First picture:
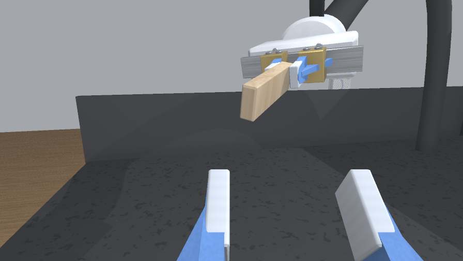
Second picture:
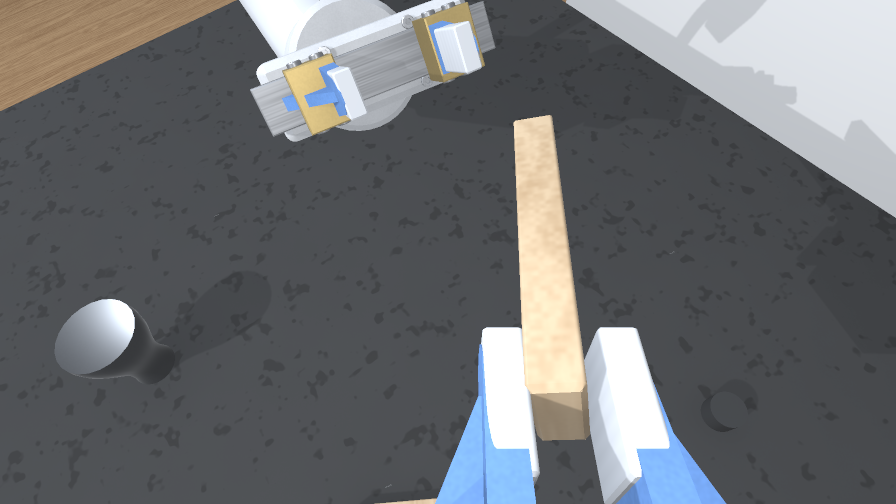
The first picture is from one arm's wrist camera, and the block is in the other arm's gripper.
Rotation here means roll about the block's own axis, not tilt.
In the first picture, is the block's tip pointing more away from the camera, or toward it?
Toward
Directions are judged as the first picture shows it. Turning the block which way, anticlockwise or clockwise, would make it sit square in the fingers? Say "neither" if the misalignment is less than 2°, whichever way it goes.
Anticlockwise
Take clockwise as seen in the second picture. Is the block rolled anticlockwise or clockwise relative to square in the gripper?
Anticlockwise
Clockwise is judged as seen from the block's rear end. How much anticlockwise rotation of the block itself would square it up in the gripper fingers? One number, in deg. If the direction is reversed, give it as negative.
-13.6
